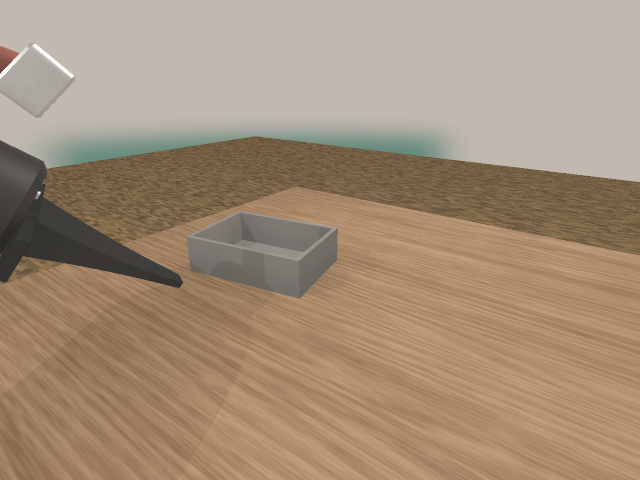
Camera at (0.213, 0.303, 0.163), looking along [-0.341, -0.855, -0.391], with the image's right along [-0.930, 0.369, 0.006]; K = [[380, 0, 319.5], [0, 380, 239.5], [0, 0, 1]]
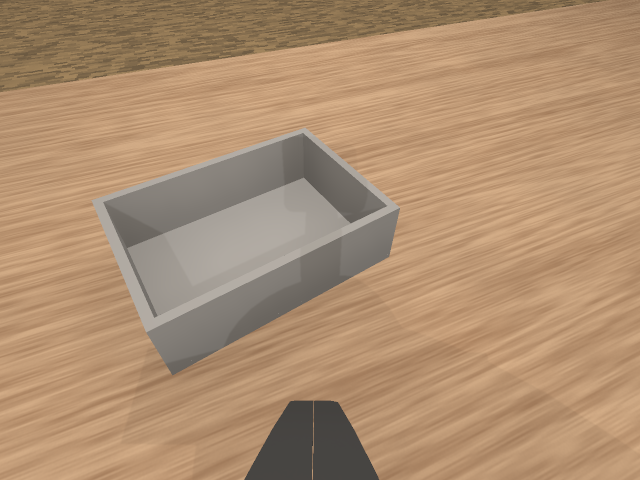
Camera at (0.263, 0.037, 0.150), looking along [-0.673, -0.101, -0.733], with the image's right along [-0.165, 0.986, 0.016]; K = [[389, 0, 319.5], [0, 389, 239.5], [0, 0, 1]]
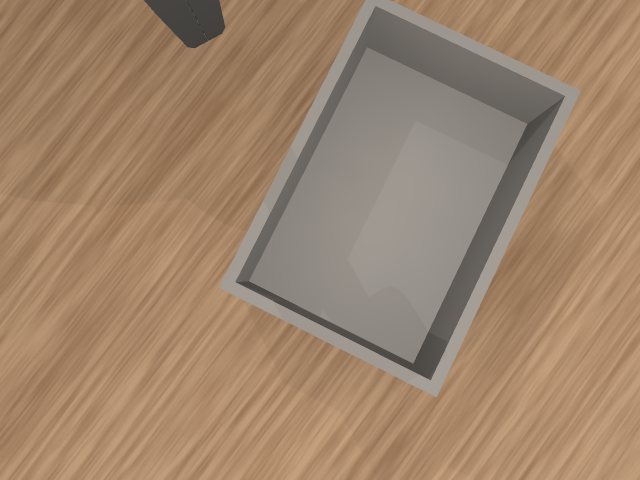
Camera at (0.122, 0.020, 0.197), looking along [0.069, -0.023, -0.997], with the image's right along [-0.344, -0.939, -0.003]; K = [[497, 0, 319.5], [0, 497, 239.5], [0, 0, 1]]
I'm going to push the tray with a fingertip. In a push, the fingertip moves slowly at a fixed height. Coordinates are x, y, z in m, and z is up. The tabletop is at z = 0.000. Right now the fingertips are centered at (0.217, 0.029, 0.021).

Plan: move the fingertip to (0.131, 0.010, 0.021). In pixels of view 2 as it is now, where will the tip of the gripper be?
(305, 217)

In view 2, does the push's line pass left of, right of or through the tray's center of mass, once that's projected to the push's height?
Right of it

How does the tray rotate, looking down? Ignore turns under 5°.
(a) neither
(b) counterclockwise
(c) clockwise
b

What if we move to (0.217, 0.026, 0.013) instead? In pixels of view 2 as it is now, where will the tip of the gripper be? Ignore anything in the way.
(302, 412)

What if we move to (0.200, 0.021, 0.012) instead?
(299, 364)
